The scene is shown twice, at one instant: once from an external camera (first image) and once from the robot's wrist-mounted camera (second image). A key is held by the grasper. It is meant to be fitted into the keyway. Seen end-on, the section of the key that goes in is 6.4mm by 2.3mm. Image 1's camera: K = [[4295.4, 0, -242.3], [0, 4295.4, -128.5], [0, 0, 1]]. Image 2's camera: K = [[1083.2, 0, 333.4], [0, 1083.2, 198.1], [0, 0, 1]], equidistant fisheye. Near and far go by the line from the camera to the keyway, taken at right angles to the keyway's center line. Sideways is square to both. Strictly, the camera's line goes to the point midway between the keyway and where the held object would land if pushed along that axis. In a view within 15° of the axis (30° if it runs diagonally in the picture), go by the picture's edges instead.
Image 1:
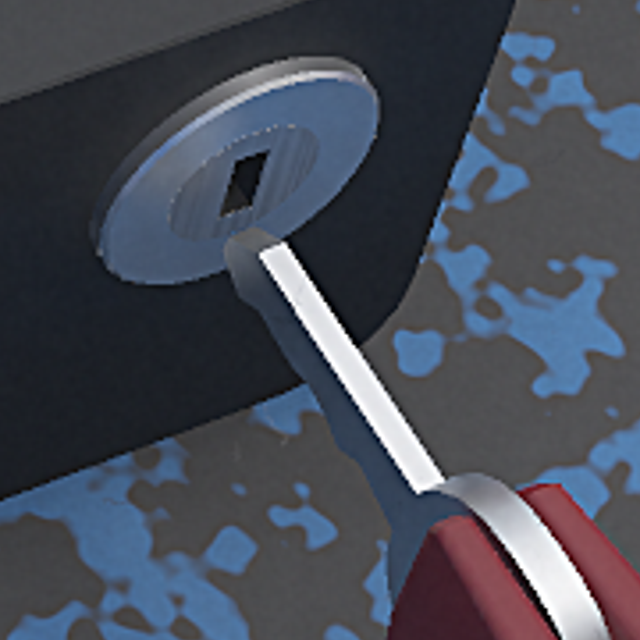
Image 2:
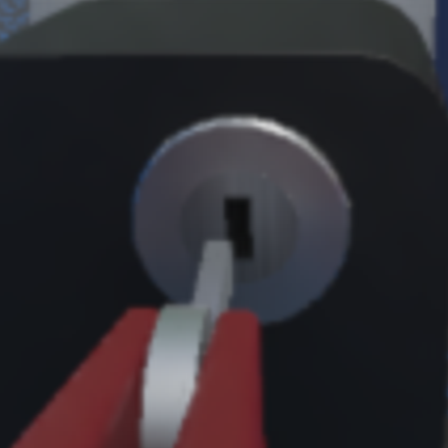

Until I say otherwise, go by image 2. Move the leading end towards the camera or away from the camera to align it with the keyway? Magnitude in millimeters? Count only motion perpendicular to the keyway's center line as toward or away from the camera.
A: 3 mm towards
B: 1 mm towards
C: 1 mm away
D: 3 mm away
A
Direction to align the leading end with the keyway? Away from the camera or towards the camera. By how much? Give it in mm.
3 mm towards
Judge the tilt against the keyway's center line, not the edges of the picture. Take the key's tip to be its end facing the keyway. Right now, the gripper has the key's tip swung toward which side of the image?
Left
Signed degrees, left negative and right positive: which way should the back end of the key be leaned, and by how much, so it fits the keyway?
-4°
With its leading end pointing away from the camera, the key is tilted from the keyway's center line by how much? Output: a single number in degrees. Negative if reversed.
-3
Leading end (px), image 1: (239, 238)
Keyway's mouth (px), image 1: (243, 183)
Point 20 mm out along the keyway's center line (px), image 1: (388, 400)
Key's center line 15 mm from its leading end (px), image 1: (350, 407)
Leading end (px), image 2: (221, 258)
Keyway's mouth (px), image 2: (238, 228)
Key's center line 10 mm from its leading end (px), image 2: (213, 303)
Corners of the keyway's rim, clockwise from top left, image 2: (224, 195), (251, 196), (253, 259), (226, 259)
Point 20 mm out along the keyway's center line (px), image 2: (213, 303)
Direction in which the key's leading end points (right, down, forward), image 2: [-0.02, -0.38, 0.93]
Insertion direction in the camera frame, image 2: [0.03, -0.30, 0.95]
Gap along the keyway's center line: 3 mm
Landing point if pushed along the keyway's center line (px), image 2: (224, 248)
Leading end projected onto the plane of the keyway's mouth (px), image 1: (219, 208)
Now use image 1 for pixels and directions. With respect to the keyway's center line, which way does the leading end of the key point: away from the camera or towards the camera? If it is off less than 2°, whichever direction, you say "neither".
Towards
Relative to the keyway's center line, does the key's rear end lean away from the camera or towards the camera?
Away
